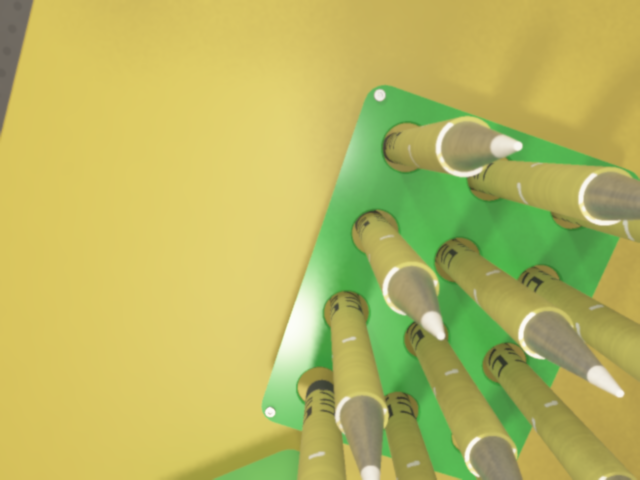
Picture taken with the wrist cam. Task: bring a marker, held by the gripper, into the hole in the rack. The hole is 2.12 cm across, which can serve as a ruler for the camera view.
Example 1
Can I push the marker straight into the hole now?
No. Tilt the marker's back end 11° away from the viewer, pivoting on its leading end. Then slide it straight in.
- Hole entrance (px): (319,388)
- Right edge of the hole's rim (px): (341,388)
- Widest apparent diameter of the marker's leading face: 28 px
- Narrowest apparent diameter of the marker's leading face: 28 px
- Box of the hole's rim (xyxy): [297, 368, 341, 408]
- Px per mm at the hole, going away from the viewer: 1.9
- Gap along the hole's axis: 5 mm
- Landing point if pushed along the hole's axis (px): (322,389)
